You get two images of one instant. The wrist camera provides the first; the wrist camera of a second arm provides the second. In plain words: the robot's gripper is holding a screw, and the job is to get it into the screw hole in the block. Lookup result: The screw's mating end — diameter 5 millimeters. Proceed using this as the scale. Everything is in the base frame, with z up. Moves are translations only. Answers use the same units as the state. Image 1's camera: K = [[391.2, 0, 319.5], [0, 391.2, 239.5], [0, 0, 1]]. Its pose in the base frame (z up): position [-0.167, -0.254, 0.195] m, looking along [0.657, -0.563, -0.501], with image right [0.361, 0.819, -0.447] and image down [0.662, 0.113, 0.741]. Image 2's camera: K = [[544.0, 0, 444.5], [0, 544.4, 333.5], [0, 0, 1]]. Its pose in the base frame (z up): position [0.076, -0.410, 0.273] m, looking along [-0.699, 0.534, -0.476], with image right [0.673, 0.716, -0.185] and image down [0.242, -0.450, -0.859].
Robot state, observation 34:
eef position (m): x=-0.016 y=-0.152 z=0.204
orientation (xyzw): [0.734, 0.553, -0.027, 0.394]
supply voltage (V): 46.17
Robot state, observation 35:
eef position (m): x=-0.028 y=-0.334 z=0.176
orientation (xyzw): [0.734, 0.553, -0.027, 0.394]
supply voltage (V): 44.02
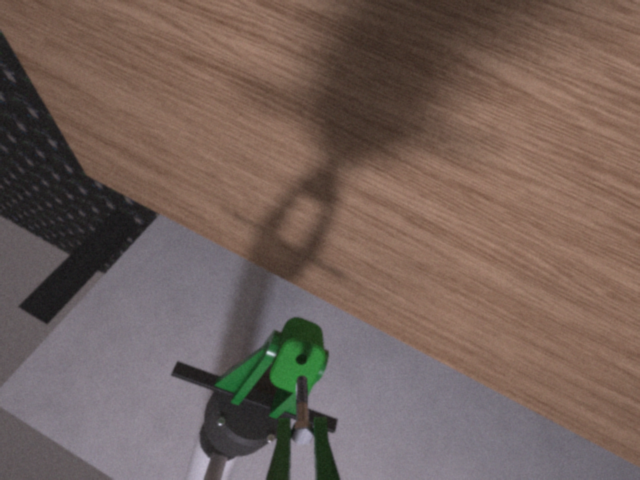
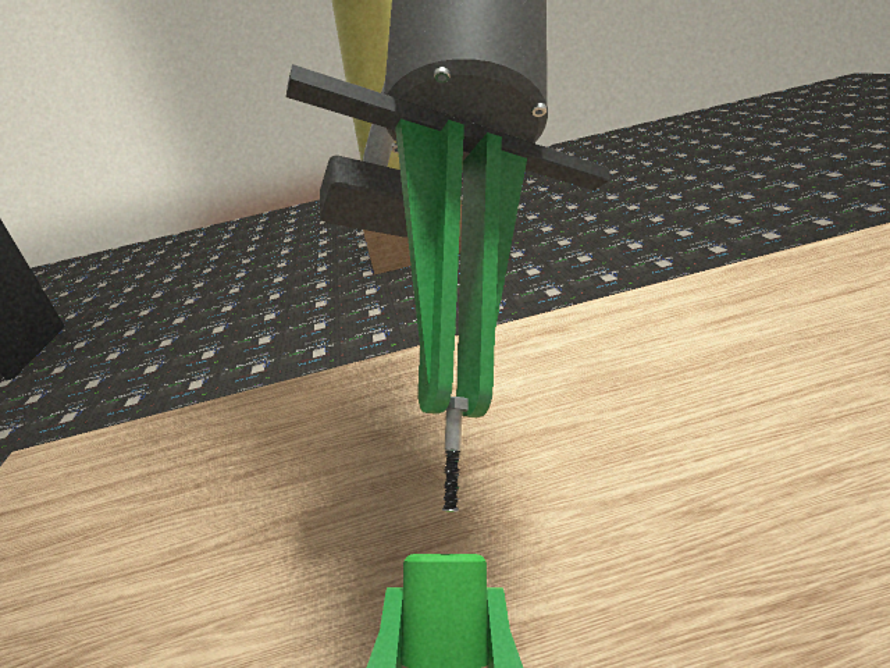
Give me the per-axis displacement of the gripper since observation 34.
x=-0.012 y=-0.182 z=-0.028
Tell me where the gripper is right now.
x=-0.028 y=-0.334 z=0.176
